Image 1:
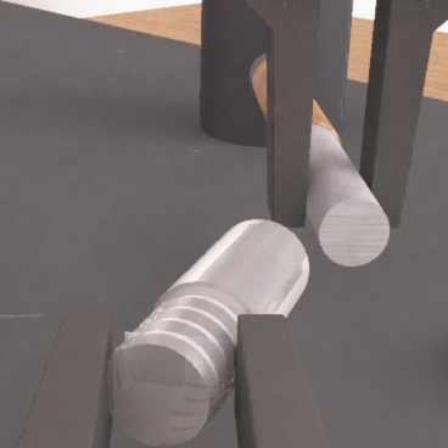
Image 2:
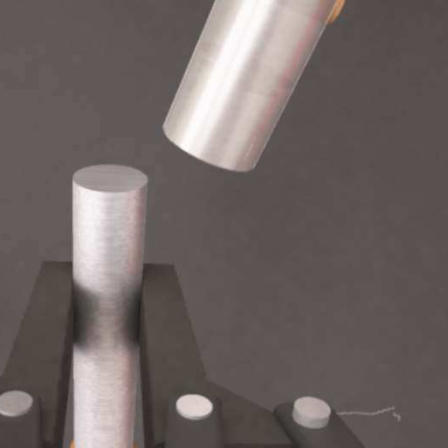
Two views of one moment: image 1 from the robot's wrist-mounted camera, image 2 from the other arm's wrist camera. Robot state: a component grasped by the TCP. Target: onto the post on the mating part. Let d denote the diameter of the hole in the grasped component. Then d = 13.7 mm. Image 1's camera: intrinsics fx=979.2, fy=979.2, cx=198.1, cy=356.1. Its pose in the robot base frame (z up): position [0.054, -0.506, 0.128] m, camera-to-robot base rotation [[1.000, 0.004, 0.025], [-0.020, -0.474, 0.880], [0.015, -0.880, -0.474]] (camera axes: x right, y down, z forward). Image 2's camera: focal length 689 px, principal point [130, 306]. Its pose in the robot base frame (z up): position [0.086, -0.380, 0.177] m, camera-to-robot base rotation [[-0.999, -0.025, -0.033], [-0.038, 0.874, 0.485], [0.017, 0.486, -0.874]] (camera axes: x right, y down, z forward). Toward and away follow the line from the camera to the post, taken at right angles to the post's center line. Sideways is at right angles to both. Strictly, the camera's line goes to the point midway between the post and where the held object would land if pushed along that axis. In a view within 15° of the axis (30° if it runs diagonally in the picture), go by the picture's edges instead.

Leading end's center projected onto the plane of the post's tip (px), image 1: [259, 258]
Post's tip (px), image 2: [110, 178]
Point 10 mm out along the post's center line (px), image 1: [364, 251]
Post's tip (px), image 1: [354, 233]
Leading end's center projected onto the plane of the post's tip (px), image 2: [206, 170]
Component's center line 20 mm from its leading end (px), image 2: [261, 32]
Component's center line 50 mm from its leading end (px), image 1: [170, 378]
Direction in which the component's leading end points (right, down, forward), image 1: [0.30, -0.38, 0.88]
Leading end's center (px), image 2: [208, 147]
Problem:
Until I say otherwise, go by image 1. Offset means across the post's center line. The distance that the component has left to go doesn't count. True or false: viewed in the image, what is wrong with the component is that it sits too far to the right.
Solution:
False
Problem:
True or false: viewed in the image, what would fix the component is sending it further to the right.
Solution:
True
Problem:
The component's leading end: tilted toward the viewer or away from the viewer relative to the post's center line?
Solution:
Away
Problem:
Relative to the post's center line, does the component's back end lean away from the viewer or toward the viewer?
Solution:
Toward
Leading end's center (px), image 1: [261, 266]
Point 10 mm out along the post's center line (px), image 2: [111, 119]
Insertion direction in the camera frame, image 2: [-0.04, 0.85, 0.53]
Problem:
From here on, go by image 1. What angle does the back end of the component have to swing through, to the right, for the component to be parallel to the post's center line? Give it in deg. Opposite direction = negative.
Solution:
+16
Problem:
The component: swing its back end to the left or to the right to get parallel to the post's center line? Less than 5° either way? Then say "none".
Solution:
Right
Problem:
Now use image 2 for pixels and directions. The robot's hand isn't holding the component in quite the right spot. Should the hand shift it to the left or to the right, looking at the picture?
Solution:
It should shift it to the left.
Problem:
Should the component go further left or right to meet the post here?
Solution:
left
